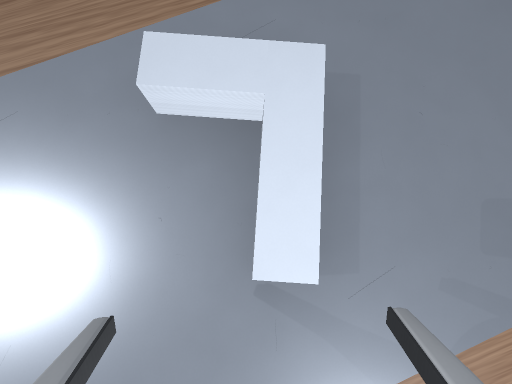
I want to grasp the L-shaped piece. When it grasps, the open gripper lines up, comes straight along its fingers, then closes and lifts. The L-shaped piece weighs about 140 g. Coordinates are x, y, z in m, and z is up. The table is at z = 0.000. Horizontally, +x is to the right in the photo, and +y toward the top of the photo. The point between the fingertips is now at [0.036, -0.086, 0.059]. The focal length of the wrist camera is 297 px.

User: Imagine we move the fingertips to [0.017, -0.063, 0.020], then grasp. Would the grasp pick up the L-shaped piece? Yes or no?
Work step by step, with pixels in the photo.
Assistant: Open fingertips: [114, 249] and [305, 244]
Their height above the table: 0.020 m
Way in: a finger hits the L-shaped piece at [311, 263].
Answer: No
